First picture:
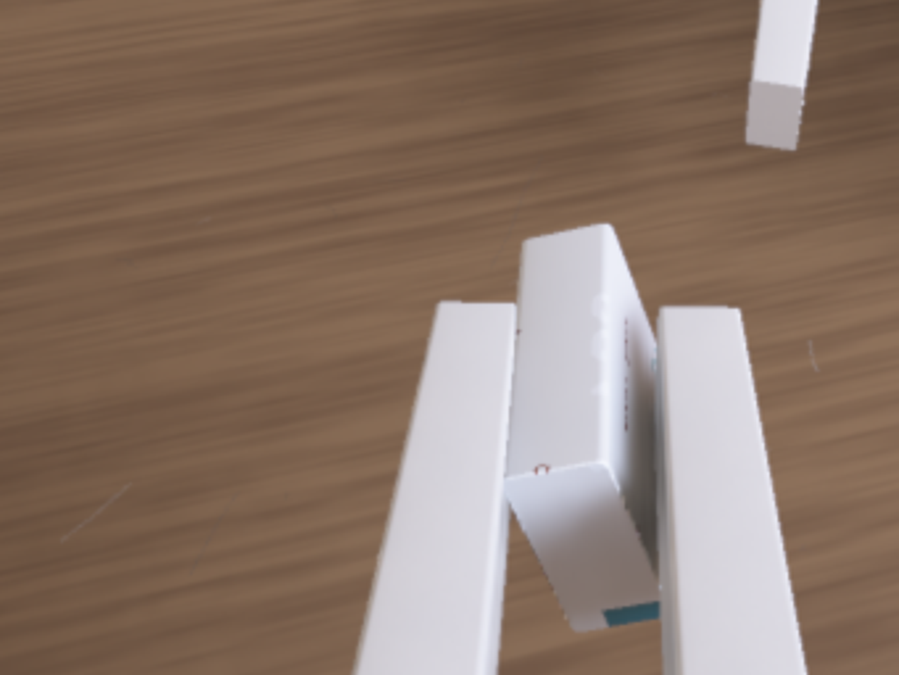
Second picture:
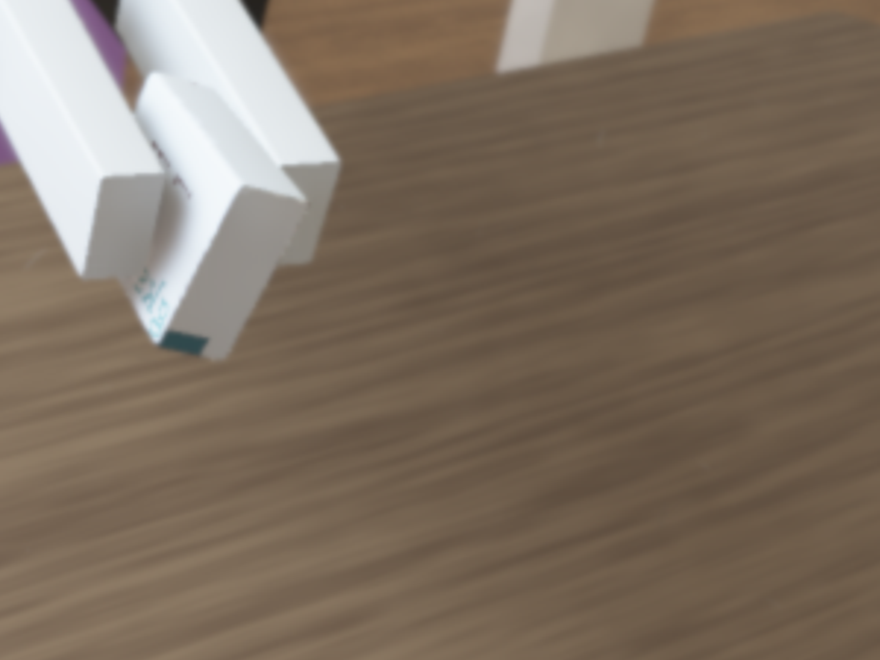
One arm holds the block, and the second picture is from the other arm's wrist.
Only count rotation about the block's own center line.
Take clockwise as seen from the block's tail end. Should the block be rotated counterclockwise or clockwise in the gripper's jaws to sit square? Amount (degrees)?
Clockwise, 17°
